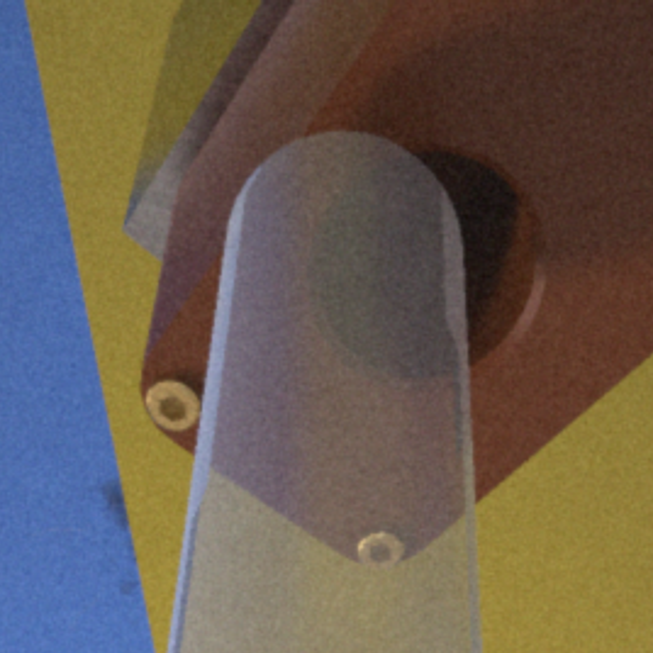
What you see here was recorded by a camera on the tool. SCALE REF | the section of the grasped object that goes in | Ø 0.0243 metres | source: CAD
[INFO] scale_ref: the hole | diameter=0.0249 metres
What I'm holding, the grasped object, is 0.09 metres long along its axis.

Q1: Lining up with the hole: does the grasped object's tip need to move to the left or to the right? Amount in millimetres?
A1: Right, 9 mm
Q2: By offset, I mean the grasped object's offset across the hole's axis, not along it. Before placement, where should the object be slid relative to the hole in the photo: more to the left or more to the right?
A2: It should be slid more to the right.
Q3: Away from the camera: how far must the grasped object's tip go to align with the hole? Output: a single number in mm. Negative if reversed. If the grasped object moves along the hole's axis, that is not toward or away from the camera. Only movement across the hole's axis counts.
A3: 7
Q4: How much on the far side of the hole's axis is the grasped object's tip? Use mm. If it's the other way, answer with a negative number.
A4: -7
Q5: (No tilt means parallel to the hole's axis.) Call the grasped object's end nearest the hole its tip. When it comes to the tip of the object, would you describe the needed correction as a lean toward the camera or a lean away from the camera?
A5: Away
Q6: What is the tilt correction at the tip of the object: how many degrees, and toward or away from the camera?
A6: 2.4° away from the camera
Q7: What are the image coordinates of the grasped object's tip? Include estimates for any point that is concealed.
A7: (344, 260)
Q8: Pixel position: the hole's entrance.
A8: (426, 281)
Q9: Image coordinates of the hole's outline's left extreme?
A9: (317, 287)
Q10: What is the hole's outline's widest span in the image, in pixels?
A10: 231 px
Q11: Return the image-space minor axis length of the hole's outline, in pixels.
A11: 214 px
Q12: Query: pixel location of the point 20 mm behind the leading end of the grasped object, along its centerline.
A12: (338, 386)
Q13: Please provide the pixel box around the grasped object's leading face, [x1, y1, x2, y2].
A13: [238, 140, 449, 358]
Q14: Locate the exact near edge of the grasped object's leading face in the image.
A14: (337, 140)
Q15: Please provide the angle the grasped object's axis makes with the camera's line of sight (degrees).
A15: 30.1°
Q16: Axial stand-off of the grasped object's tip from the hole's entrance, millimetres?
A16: 9 mm
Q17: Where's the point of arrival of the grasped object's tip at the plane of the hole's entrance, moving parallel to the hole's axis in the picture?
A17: (345, 215)
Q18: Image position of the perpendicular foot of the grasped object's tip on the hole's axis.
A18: (428, 326)
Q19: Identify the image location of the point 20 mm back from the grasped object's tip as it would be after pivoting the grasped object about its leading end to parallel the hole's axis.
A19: (341, 378)
